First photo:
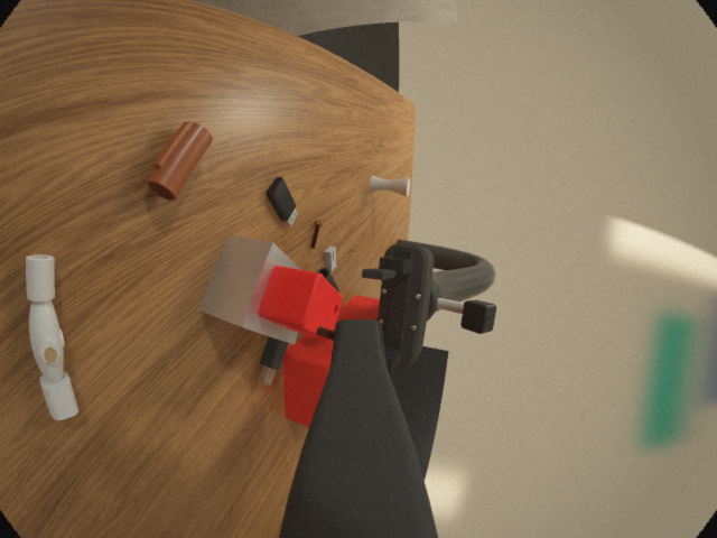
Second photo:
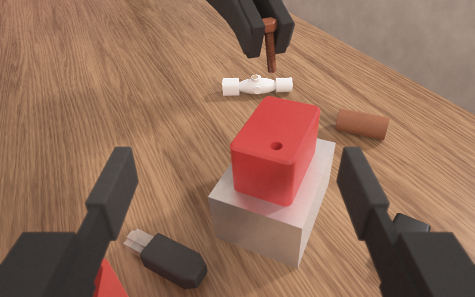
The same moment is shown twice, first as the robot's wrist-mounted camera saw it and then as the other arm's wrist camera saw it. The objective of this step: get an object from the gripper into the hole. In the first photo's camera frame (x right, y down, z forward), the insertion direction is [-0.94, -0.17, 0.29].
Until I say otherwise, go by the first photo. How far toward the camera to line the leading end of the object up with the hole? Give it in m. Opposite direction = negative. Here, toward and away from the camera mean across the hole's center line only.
-0.0492
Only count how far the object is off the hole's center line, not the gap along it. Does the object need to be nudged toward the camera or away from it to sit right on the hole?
Away from it
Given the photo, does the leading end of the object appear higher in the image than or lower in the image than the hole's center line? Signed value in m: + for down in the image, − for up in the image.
+0.0138
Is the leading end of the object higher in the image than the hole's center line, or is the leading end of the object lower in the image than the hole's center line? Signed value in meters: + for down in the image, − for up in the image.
+0.0138
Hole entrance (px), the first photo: x=336, y=309
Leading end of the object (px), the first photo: x=318, y=330
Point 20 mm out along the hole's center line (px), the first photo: x=364, y=315
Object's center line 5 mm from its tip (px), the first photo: x=327, y=333
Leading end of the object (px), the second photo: x=272, y=71
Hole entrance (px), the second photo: x=276, y=145
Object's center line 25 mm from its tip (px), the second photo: x=268, y=28
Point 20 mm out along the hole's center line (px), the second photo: x=277, y=111
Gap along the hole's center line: 0.0114 m
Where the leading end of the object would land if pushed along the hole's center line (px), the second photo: x=271, y=88
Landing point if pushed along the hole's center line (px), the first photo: x=298, y=324
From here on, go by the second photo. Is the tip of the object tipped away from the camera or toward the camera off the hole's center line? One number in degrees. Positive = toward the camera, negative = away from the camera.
-2
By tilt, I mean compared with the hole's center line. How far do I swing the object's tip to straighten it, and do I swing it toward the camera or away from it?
2°, toward the camera
